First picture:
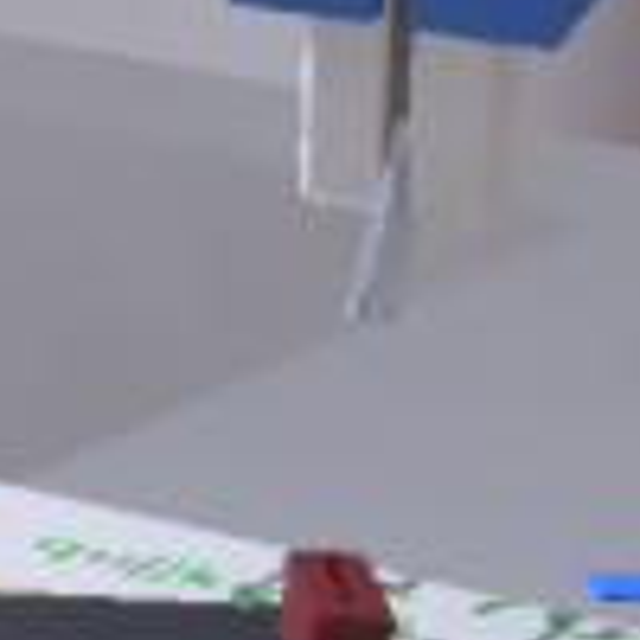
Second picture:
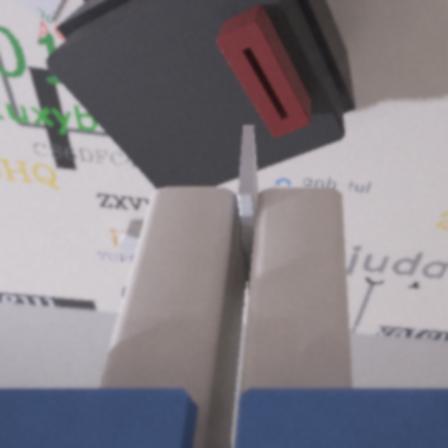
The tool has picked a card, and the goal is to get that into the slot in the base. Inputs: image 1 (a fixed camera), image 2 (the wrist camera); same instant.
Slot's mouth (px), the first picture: (340, 582)
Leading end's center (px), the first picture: (368, 322)
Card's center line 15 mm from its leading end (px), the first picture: (393, 230)
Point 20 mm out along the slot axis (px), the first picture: (352, 463)
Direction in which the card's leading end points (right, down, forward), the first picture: [-0.26, 0.96, 0.05]
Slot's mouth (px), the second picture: (266, 85)
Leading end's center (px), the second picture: (252, 176)
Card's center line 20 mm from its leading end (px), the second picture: (252, 222)
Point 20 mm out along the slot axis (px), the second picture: (260, 121)
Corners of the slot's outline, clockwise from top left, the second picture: (241, 50), (249, 46), (289, 117), (281, 120)
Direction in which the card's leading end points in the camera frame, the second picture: [-0.11, -0.47, 0.88]
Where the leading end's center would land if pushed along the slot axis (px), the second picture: (267, 85)
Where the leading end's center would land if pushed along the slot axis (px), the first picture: (341, 582)
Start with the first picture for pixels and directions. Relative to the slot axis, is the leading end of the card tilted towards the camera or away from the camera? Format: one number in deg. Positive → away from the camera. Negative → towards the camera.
-11
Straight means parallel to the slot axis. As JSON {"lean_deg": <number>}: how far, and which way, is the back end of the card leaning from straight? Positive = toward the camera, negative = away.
{"lean_deg": -11}
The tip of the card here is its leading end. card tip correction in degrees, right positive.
9
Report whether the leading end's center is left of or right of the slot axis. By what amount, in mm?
0.1 mm right
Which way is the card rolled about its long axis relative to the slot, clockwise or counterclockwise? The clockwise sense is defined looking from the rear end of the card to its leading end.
Clockwise
